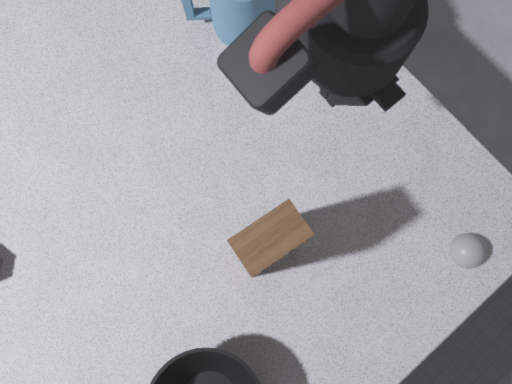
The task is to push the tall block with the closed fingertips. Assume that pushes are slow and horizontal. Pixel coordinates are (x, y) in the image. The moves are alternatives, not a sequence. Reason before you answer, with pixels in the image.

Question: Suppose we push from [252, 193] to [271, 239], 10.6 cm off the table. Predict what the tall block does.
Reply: Center of mass: [268, 243]
The push is 10.6 cm up, and the edge of the base is 1.8 cm past the center of mass.
Tipping takes table friction over about 0.2, and most tables have more.
Answer: It starts to tip over.

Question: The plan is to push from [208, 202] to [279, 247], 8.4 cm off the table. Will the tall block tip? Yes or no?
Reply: Center of mass: [268, 243]
The push is 8.4 cm up, and the edge of the base is 2.0 cm past the center of mass.
Tipping takes table friction over about 0.2, and most tables have more.
Answer: Yes
